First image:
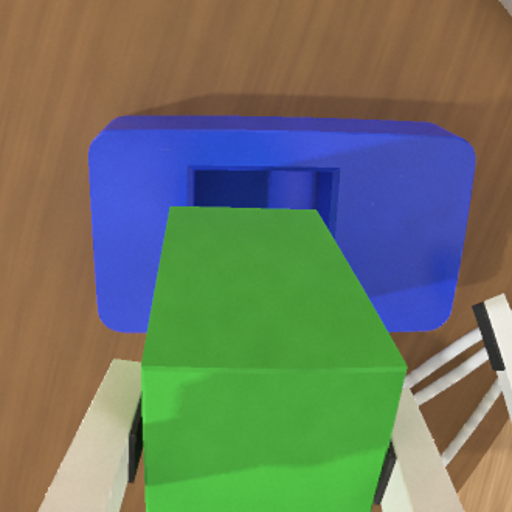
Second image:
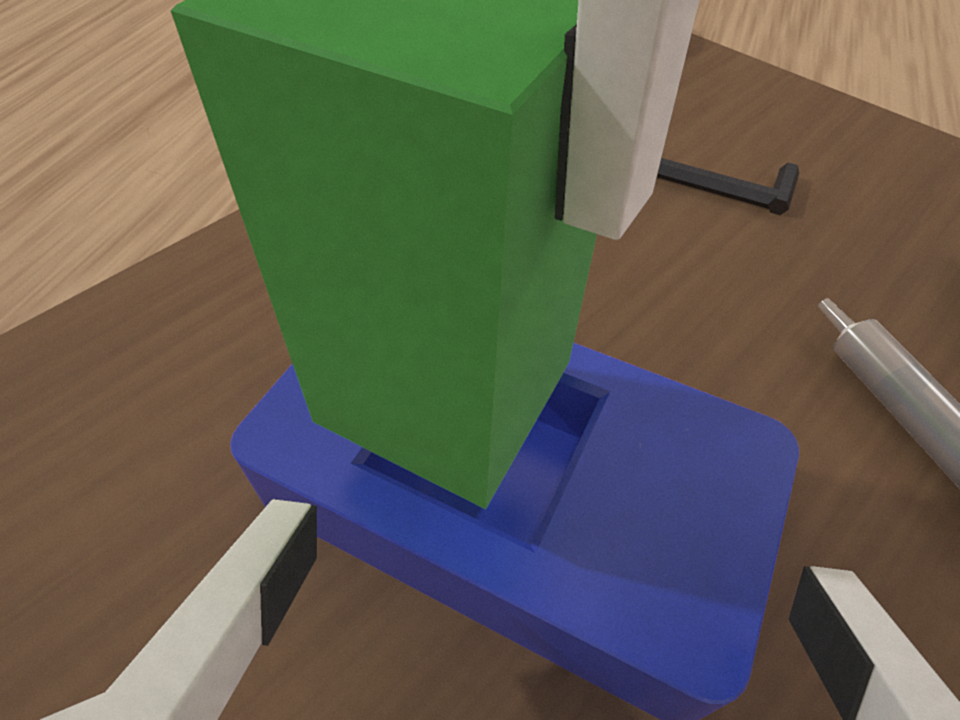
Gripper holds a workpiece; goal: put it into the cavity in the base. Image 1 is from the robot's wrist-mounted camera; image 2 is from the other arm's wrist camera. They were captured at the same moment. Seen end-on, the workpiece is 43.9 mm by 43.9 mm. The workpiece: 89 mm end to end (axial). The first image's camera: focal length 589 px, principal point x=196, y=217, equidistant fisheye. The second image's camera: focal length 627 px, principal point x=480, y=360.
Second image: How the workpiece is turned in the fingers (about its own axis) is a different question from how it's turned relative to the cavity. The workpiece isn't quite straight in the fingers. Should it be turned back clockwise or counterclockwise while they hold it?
It should be turned back clockwise, 4 degrees.
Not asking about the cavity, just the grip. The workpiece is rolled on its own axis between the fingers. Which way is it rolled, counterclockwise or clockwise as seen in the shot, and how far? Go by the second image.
Counterclockwise, 4°
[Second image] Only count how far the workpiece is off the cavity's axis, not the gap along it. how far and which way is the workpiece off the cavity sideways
9.6 mm left
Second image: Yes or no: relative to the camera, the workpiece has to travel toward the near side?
No
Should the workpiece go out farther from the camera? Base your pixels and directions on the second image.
Yes
